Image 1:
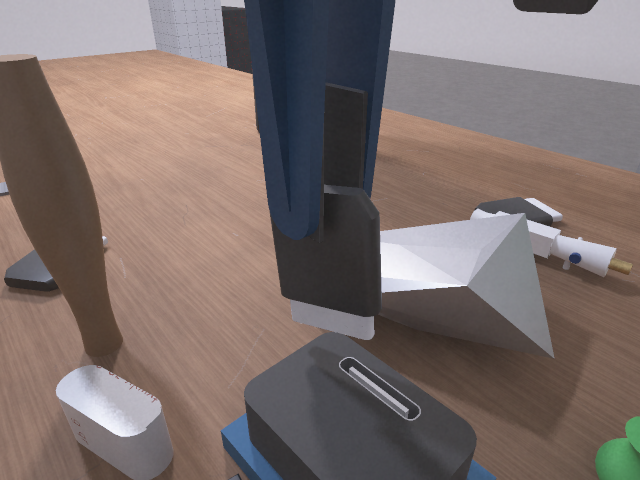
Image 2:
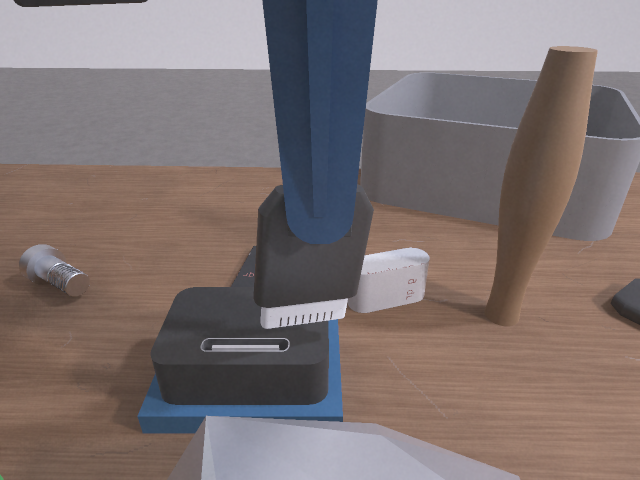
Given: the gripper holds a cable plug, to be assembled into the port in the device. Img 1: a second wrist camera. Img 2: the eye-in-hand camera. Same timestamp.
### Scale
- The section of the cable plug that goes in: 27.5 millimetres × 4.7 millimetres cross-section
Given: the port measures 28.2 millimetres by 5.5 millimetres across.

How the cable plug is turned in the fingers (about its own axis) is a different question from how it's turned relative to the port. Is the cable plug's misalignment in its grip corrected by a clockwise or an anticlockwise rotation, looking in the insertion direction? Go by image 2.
Clockwise
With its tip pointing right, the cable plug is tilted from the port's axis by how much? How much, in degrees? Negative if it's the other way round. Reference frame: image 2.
-7
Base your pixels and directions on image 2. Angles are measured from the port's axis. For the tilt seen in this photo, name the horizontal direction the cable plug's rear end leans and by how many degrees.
Right, 7°
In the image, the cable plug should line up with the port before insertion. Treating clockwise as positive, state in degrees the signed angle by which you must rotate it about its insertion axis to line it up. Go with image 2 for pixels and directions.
+19°
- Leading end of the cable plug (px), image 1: (331, 326)
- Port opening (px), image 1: (377, 386)
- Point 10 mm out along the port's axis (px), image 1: (379, 361)
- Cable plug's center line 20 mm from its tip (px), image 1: (327, 270)
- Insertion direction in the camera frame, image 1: [0.00, 0.86, 0.51]
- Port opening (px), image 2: (245, 344)
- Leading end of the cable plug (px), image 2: (303, 319)
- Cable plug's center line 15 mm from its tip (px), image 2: (308, 280)
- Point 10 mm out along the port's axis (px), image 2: (242, 321)
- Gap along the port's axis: 11 mm
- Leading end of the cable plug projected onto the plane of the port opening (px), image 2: (304, 344)
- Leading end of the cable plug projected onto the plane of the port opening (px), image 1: (331, 351)
